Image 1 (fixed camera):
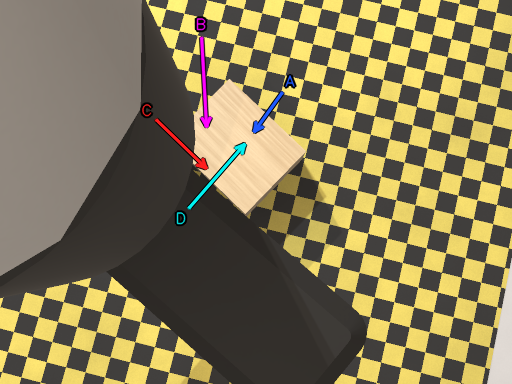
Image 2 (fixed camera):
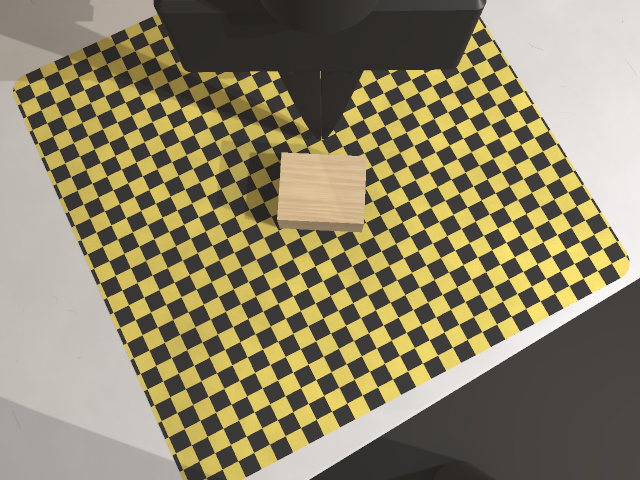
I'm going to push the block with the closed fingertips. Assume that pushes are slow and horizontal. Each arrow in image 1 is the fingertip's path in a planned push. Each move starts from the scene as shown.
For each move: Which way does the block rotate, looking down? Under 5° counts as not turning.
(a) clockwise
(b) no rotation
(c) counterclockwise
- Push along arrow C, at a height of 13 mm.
c
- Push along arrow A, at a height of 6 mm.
b
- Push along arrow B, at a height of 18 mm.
c
